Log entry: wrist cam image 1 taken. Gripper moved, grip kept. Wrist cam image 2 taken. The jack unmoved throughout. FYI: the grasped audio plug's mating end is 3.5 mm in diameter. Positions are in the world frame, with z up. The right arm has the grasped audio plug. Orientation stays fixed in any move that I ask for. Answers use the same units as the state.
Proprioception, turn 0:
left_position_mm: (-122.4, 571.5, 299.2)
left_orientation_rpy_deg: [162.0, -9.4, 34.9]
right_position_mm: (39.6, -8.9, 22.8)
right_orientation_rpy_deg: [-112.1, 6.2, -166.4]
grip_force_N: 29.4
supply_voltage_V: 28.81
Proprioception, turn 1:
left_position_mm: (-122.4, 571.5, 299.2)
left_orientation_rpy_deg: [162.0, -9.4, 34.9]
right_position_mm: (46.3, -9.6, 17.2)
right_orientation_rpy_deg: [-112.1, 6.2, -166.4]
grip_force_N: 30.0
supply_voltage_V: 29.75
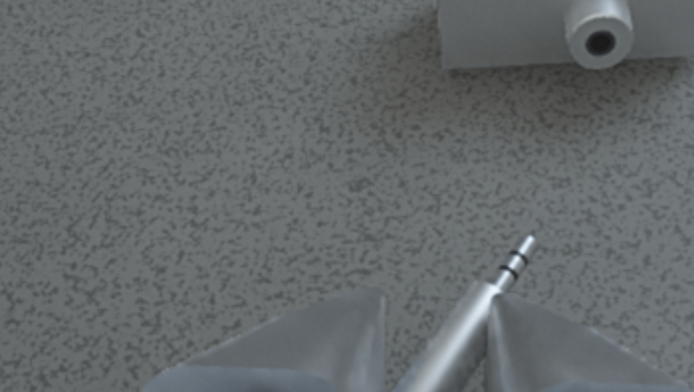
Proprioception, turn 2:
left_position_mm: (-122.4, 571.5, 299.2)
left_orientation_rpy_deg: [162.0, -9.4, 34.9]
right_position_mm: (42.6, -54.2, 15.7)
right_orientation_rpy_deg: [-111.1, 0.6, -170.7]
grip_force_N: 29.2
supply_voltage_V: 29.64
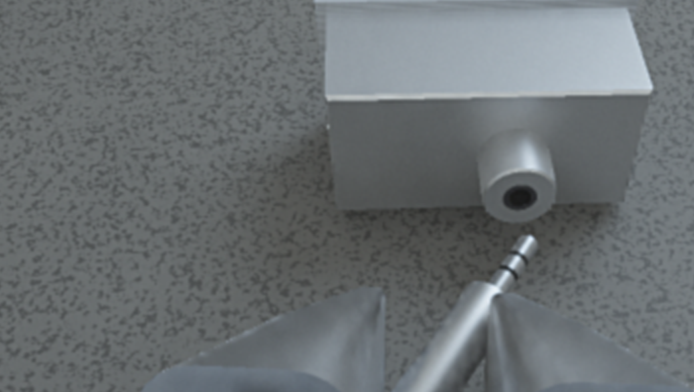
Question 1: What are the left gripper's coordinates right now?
(-122.4, 571.5, 299.2)
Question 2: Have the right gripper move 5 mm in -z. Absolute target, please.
(42.6, -54.2, 10.7)
